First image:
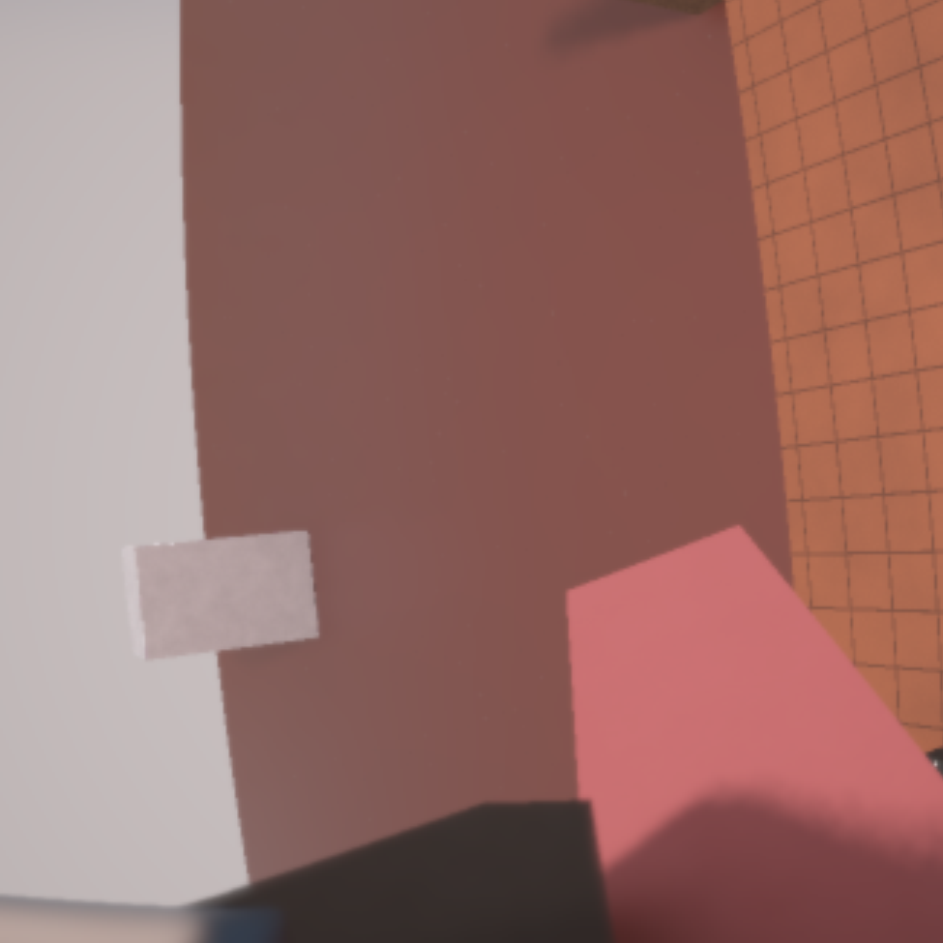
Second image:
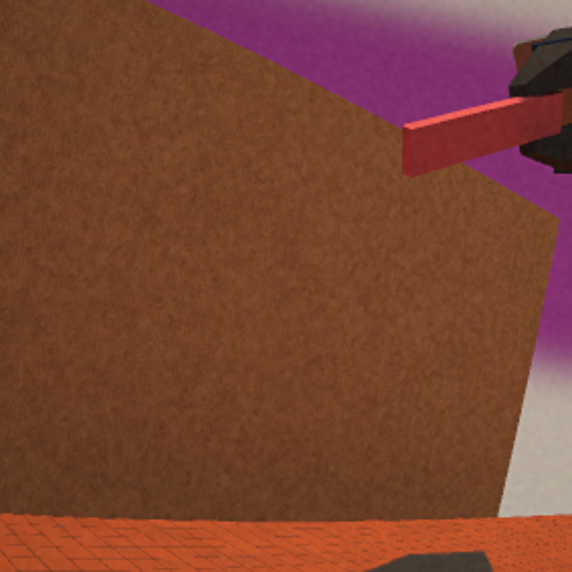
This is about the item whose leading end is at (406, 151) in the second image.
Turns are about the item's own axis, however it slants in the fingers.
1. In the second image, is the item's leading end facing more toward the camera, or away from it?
toward

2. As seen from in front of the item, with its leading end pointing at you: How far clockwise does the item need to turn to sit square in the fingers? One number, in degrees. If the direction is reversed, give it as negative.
-19
